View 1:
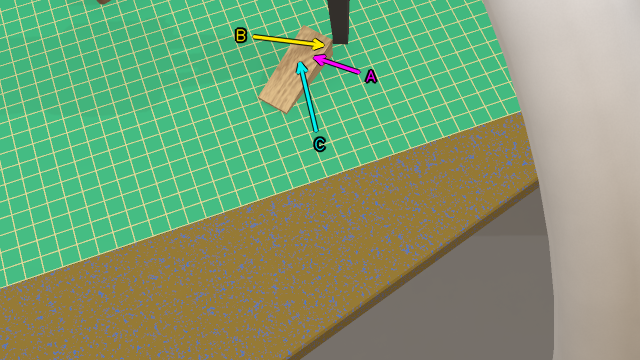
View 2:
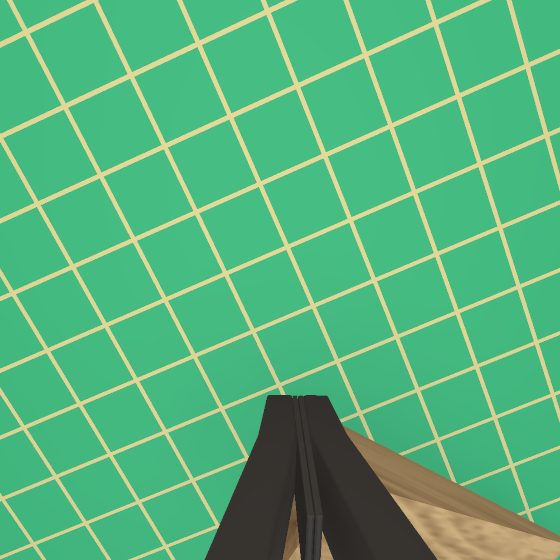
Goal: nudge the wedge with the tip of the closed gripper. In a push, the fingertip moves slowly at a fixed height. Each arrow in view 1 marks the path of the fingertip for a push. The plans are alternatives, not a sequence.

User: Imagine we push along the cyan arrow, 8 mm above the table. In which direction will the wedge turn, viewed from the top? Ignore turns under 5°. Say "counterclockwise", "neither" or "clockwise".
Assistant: clockwise

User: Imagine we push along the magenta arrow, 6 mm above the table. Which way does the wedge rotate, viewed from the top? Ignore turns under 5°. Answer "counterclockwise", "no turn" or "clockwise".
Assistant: counterclockwise
